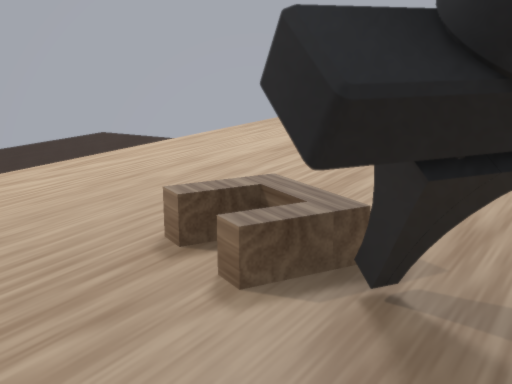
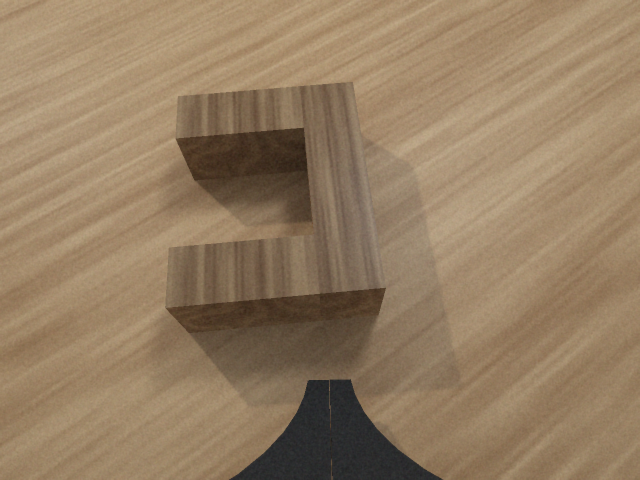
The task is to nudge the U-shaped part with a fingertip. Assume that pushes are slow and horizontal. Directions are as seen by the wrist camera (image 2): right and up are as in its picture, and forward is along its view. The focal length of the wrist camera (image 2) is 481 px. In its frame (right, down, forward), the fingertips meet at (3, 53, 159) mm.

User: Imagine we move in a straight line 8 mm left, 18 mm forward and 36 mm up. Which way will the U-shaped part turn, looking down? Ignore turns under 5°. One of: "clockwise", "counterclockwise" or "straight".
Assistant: straight
